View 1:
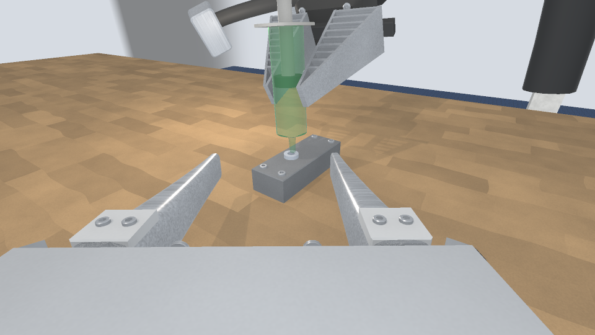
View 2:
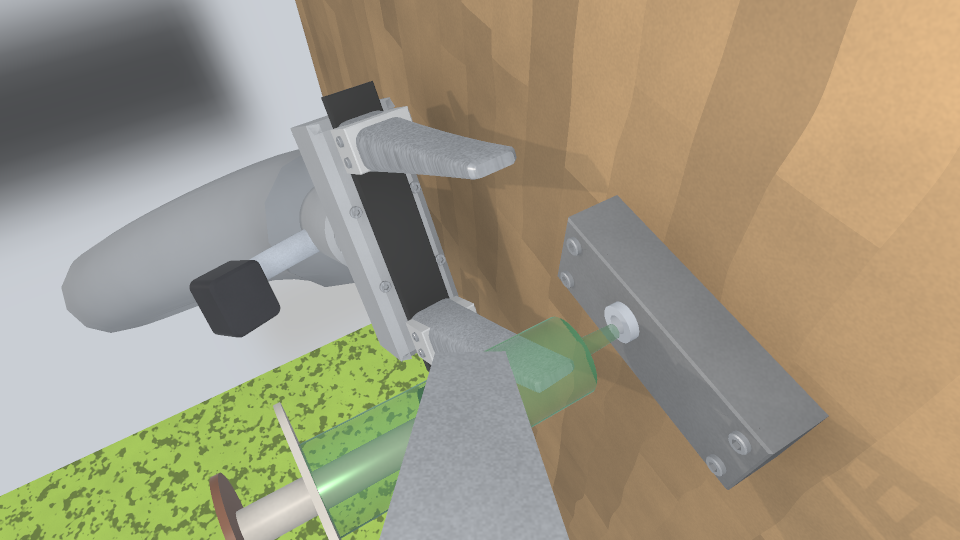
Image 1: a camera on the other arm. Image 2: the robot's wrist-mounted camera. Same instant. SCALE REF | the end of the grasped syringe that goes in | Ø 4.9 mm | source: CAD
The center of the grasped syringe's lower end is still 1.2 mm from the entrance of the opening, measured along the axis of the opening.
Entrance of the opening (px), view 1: [291, 153]
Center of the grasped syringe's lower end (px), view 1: [292, 151]
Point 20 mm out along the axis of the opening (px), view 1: [290, 125]
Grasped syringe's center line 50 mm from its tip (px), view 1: [288, 76]
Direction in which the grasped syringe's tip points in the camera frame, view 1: [0.05, 0.90, 0.43]
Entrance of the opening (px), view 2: [617, 324]
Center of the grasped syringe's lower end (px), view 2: [614, 330]
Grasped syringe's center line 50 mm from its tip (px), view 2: [438, 426]
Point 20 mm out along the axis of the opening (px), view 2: [550, 360]
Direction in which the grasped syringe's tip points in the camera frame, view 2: [0.85, -0.38, 0.37]
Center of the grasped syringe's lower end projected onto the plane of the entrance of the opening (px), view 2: [618, 328]
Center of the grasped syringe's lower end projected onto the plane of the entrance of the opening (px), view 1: [292, 153]
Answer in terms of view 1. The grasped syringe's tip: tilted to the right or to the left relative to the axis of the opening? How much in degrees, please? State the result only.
Right, 2 degrees
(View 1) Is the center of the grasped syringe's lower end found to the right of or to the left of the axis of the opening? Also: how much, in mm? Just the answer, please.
Right, 1.2 mm
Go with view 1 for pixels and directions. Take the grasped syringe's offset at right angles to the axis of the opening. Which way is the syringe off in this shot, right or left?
It's off to the right.
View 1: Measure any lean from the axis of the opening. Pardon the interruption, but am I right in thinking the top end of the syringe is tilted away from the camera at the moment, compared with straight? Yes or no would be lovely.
Yes
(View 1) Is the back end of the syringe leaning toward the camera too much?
No
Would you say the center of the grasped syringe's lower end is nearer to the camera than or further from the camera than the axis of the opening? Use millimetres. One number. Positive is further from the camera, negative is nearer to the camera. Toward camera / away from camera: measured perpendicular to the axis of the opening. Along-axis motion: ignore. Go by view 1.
0.0
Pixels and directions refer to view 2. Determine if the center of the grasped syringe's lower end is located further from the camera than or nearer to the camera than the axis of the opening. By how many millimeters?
Further, 0.6 mm
